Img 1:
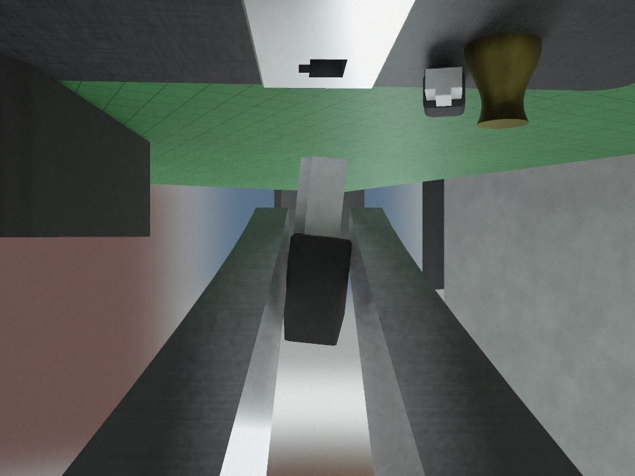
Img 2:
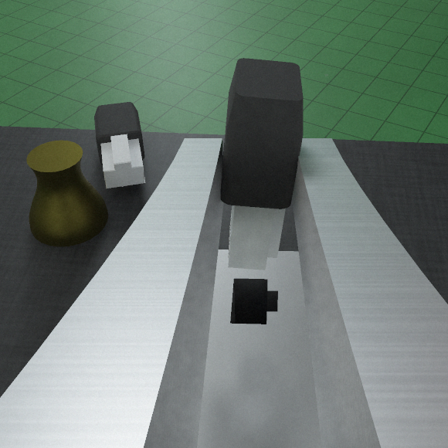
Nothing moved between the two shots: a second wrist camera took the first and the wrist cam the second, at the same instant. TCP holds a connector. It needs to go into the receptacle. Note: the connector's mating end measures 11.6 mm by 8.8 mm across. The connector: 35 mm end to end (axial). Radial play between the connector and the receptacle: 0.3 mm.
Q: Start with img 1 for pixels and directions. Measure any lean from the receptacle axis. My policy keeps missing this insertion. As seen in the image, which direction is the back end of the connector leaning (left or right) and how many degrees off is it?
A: Left, 6 degrees

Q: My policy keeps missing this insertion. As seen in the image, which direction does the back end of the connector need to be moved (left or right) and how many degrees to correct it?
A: Right, 6 degrees

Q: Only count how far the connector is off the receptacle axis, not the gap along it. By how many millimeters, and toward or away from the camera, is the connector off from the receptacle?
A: 4 mm toward the camera.

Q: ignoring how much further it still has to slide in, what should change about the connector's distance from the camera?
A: make it farther
